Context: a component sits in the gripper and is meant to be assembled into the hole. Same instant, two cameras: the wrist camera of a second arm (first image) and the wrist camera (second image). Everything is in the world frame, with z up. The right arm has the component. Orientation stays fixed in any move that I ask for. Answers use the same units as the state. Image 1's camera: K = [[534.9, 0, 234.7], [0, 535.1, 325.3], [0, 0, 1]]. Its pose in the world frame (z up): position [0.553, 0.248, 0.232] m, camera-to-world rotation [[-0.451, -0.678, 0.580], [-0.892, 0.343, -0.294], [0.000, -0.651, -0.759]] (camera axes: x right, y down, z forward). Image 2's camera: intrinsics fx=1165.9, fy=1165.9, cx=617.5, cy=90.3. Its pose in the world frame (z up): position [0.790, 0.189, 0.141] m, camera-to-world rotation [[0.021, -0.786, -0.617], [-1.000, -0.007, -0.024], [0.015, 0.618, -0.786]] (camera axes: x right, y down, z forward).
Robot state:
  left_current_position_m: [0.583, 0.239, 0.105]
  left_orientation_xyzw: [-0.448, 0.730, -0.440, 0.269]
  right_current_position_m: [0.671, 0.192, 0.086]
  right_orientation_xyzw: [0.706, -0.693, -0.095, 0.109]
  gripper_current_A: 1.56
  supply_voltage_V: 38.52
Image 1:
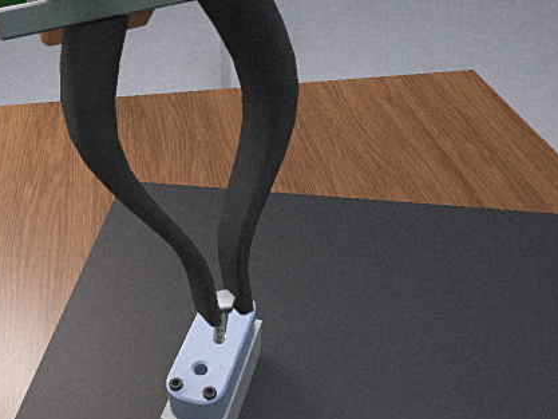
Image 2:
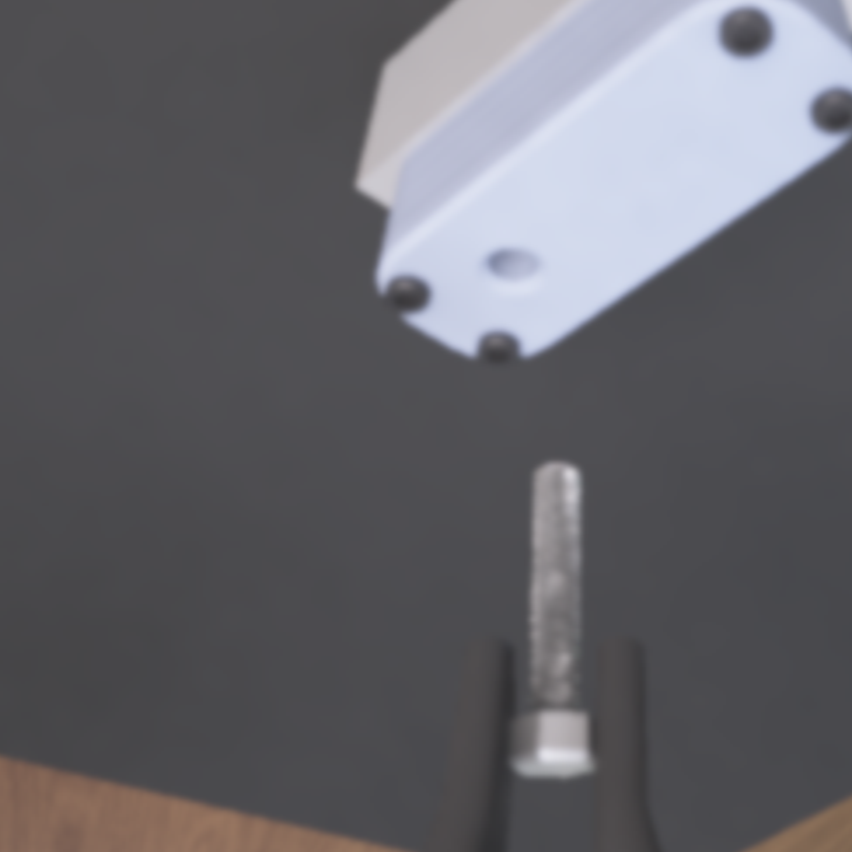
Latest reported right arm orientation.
[0.706, -0.693, -0.095, 0.109]
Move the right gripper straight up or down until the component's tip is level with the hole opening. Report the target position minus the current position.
[0.000, 0.000, -0.024]
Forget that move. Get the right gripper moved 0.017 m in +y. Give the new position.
[0.671, 0.209, 0.086]
